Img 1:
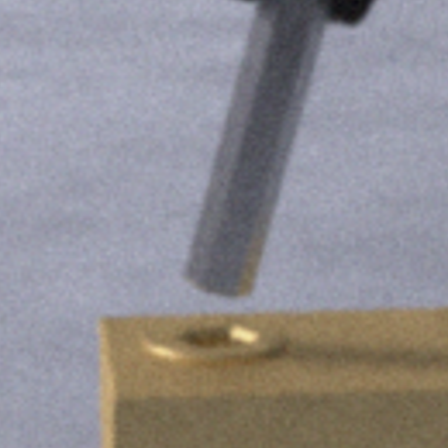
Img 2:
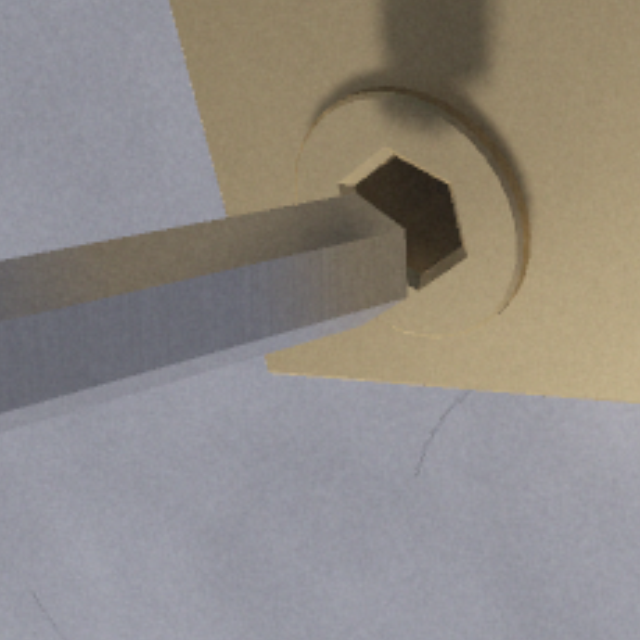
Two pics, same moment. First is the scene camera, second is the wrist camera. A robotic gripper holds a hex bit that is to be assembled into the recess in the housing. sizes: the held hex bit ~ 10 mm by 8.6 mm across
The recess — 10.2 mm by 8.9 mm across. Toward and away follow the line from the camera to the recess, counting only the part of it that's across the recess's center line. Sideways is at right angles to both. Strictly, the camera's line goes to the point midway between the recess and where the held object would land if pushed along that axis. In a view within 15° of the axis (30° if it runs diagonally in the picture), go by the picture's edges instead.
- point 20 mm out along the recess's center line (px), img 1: (214, 199)
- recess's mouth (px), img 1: (216, 337)
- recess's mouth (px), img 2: (401, 219)
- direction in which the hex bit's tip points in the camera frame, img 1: [-0.23, 0.95, 0.21]
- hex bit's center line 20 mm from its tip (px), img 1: (253, 153)
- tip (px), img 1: (216, 289)
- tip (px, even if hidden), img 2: (363, 258)
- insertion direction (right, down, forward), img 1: [0.04, 0.97, 0.23]
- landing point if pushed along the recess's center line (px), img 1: (216, 339)
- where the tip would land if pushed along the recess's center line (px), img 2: (414, 219)
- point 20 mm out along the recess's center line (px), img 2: (251, 332)
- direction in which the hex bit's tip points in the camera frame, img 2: [0.62, -0.11, 0.77]
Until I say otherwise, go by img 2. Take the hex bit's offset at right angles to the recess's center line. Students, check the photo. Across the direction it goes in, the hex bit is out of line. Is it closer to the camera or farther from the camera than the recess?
Closer
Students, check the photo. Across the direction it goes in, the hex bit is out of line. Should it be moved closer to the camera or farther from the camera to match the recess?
Farther
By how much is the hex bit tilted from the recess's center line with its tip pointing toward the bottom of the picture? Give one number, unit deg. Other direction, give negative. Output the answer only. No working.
14
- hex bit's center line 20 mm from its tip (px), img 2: (178, 303)
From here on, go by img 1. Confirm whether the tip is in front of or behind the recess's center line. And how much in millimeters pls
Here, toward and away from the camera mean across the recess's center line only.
1.2 mm in front
